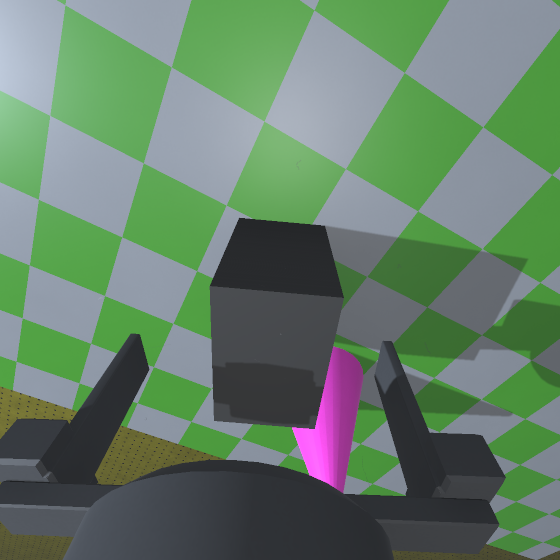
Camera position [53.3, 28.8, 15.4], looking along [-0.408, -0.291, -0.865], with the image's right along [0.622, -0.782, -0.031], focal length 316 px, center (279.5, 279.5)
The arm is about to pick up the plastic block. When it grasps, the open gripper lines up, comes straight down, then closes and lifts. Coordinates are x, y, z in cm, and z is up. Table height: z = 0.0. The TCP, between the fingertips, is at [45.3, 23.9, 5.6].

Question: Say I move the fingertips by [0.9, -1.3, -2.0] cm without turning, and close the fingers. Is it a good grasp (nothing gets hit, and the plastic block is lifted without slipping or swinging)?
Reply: Yes.

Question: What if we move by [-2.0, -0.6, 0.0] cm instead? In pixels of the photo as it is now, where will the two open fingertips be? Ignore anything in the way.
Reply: [137, 382] and [353, 389]

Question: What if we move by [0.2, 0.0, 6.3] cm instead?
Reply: [47, 525] and [446, 542]

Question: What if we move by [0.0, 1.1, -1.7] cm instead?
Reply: [139, 314] and [352, 320]
